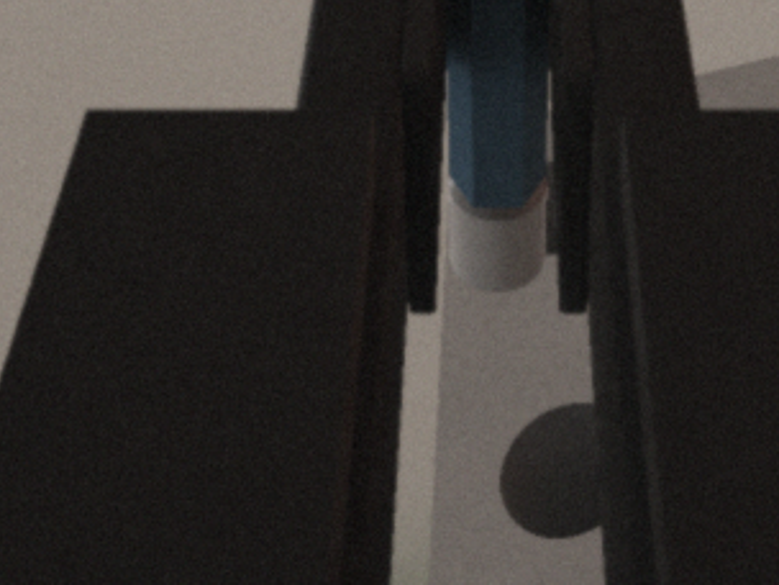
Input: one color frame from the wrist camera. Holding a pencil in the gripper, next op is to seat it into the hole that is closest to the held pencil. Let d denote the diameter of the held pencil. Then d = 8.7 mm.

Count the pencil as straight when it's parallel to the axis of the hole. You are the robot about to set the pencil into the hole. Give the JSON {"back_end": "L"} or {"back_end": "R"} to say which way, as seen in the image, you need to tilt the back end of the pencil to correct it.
{"back_end": "L"}

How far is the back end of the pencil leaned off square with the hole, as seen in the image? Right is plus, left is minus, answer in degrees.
17°

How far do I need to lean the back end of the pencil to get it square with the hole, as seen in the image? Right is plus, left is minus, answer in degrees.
-17°

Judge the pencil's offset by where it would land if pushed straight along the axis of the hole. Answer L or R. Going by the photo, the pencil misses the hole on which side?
R
